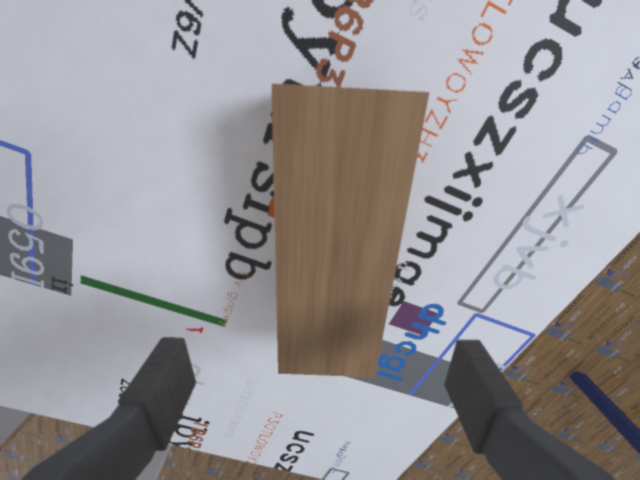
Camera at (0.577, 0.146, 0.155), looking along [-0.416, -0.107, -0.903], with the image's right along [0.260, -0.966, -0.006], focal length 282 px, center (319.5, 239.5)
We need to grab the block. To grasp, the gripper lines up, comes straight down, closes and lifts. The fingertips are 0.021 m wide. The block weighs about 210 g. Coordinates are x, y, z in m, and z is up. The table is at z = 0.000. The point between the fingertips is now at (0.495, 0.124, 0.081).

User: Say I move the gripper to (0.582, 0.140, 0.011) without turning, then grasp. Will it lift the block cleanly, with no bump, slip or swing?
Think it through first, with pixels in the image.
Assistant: Open fingertips: (234, 98) and (441, 99)
Their height above the table: 0.011 m
Way in: clear.
The fingers overlap it by 0.036 m from their tips.
Width at the pads: 0.053 m
Once gripped, the pads press on it head-on.
Weight: about 210 g
Center of mass: (333, 243), 0.067 m horizontally from the middle of where it's gripped
The pads can hold that.
Answer: Yes
